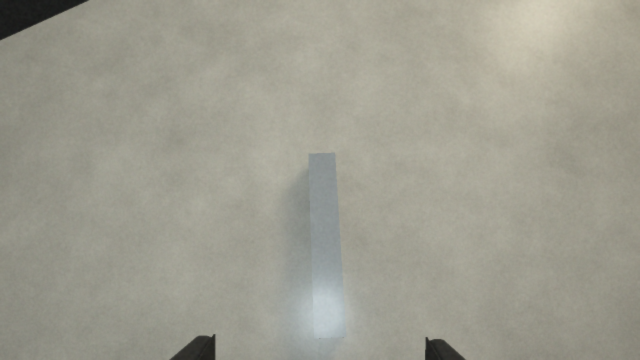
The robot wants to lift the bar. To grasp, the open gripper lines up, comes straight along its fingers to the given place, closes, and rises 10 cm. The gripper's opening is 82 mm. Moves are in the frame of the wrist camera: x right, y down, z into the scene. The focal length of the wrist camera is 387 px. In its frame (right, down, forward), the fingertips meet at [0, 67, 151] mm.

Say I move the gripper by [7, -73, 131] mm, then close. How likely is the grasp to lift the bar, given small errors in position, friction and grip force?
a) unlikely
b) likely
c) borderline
a
